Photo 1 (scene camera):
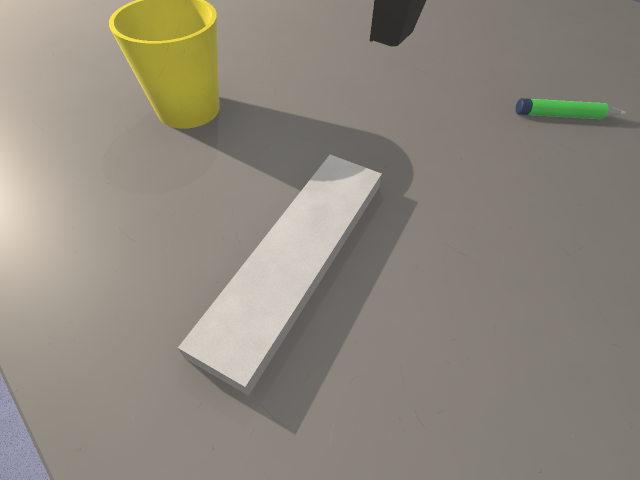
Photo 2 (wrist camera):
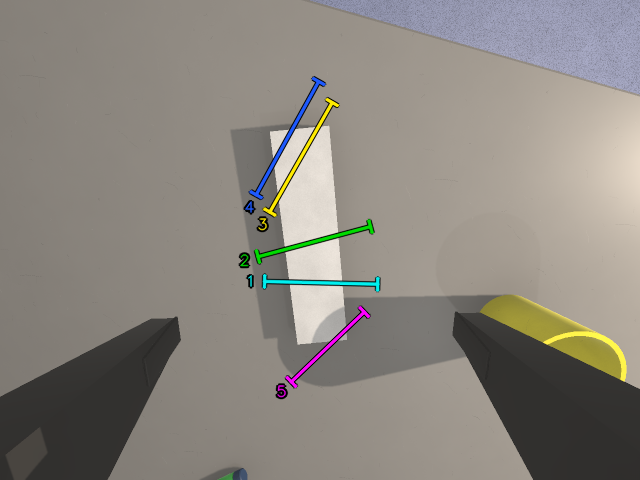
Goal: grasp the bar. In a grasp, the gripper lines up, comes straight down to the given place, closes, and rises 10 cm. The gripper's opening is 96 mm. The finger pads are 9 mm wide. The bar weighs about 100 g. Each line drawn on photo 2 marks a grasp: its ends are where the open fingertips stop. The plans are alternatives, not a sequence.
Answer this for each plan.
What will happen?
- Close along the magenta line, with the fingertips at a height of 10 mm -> A finger catches its edge, and pushes it aside.
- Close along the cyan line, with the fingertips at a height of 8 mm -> It's held firmly, and lifts cleanly.
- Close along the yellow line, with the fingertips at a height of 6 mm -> It slips out as the fingers close.
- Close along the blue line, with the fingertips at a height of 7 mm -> It slips out as the fingers close.
